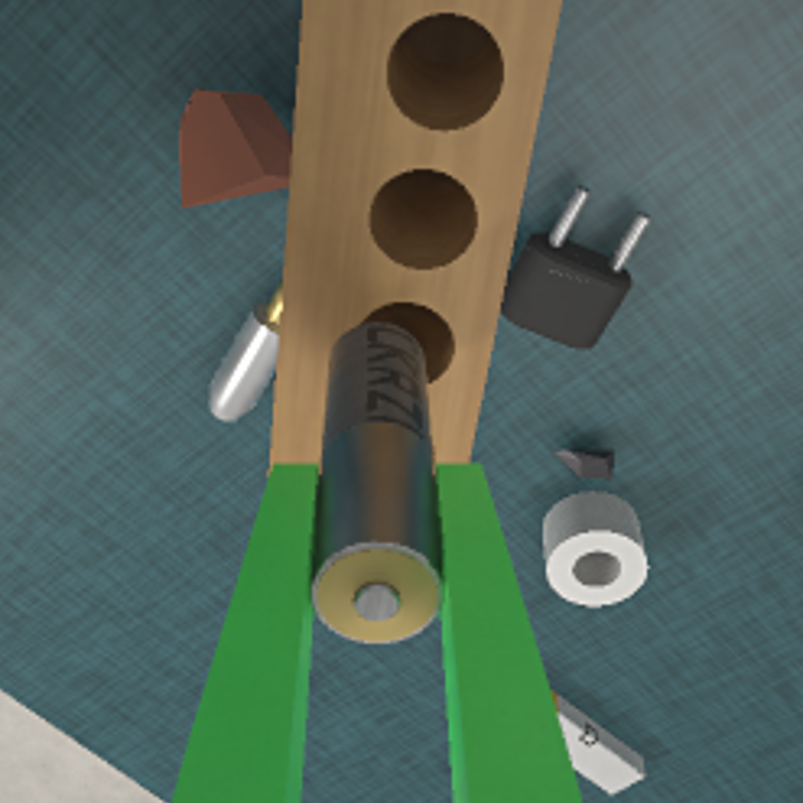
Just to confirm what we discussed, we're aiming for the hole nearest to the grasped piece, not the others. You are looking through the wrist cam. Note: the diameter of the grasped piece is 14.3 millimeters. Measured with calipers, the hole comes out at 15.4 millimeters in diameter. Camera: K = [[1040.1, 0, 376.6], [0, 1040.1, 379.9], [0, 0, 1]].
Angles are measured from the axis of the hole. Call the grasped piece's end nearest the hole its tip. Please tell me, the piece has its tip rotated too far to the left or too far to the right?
Too far to the left.

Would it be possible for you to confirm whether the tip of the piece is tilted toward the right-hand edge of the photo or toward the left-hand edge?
It is tilted toward the left-hand edge.

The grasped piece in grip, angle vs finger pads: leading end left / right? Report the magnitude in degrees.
0°

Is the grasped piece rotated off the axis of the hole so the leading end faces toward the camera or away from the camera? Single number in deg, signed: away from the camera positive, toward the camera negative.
2

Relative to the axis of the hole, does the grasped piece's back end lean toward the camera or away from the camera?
toward

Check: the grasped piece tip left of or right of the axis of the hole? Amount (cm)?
0.38 cm left

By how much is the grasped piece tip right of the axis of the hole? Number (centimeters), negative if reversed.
-0.38
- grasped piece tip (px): (377, 364)
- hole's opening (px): (404, 346)
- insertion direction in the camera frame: [0.06, -0.53, 0.84]
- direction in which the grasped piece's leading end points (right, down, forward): [0.00, -0.51, 0.86]
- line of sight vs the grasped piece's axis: 30°
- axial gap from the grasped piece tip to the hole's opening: 0.56 cm
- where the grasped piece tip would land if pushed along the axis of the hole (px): (379, 345)
